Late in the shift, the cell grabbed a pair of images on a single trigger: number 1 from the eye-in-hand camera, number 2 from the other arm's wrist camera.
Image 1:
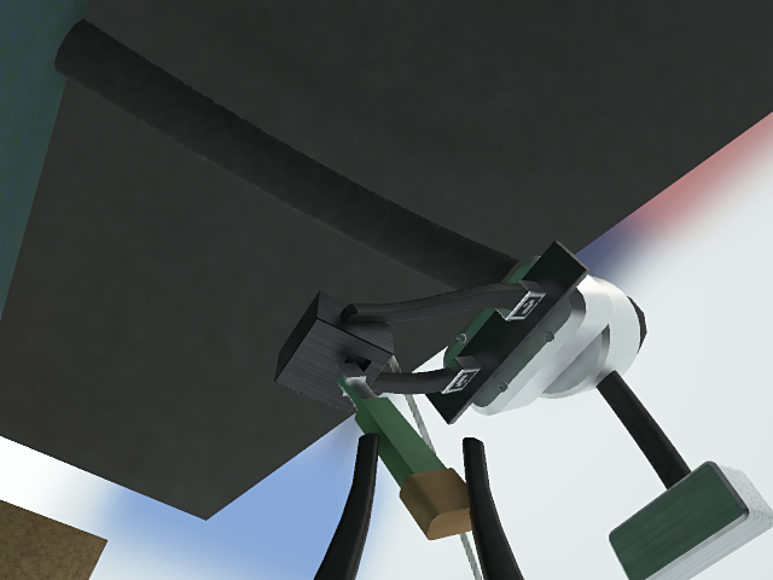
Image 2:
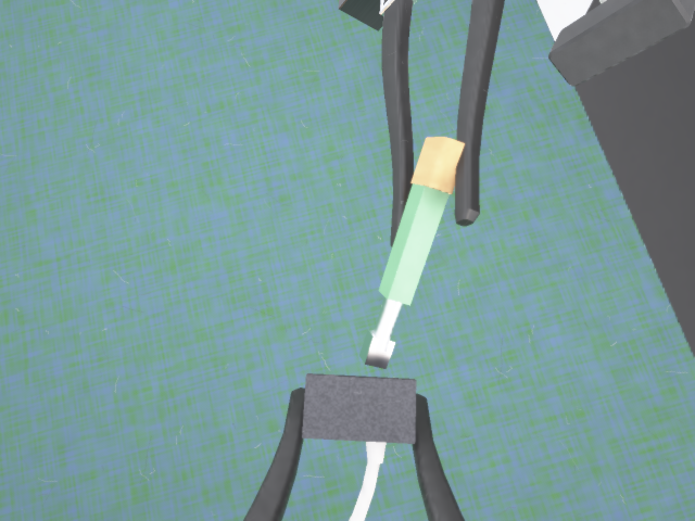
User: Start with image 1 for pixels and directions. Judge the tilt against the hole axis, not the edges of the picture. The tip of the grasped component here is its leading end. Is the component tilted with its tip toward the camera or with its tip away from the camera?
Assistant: It's tilted 4° with its tip away from the camera.
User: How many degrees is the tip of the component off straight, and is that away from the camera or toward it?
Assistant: 4°, away from the camera
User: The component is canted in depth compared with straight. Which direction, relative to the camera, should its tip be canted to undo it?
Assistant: Toward the camera
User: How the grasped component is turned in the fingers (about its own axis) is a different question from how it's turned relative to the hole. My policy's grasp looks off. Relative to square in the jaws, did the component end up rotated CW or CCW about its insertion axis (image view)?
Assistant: CW
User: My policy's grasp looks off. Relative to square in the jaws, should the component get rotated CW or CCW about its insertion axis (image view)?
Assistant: CCW
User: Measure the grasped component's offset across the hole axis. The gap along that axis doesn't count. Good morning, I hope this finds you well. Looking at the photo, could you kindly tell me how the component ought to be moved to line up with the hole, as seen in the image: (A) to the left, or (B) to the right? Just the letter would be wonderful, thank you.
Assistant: B
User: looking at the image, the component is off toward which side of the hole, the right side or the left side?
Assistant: the left side
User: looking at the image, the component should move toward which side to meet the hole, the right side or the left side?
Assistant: the right side
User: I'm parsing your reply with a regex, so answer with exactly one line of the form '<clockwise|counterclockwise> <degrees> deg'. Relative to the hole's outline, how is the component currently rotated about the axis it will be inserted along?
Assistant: counterclockwise 16 deg
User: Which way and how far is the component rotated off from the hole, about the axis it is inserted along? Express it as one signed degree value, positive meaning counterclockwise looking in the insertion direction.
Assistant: +16°
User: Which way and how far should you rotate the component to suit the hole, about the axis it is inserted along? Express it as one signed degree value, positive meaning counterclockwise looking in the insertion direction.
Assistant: -16°
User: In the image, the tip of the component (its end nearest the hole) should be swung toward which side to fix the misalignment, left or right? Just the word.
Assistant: right
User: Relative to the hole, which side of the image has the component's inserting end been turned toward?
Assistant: Left
